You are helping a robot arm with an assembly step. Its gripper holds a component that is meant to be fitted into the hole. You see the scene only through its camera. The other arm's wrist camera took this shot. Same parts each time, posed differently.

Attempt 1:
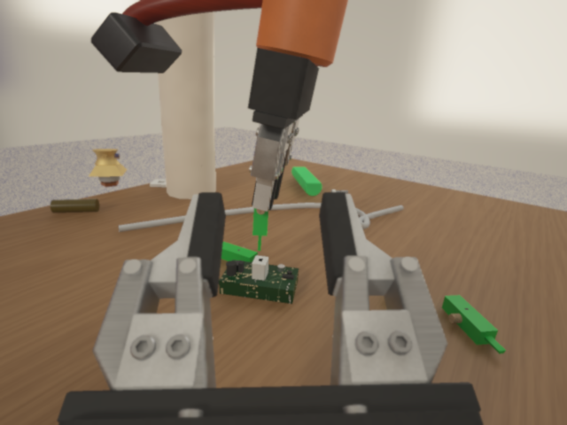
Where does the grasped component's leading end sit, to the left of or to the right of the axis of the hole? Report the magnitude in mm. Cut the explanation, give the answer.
Left, 1 mm
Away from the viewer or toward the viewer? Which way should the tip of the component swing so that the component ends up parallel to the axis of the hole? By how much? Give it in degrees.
Away, 15.0°
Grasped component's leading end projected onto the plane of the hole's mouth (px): (258, 258)
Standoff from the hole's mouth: 7 mm

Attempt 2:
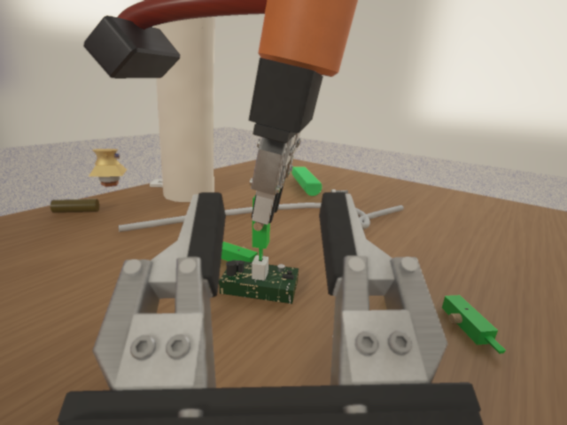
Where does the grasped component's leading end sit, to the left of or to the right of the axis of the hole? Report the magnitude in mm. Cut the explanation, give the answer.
0 mm
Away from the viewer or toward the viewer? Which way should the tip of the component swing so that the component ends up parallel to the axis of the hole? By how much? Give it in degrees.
0.0°
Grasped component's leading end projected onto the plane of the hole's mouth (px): (260, 259)
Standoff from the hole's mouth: 1 mm

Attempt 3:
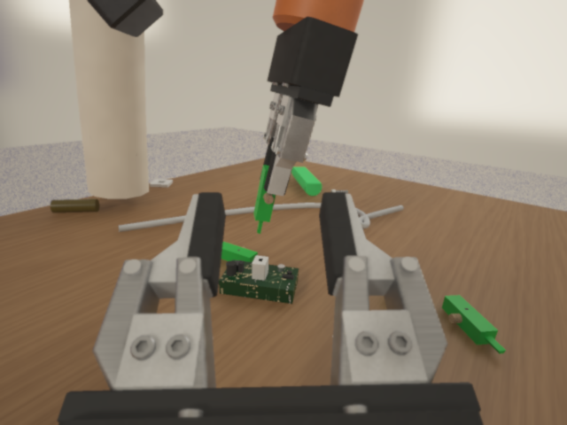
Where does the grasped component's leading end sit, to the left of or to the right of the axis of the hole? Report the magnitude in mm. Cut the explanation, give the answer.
Left, 2 mm
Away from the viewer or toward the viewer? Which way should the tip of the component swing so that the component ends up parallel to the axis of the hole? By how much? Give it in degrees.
Toward, 2.8°
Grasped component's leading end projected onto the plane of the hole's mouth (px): (258, 257)
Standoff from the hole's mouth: 21 mm
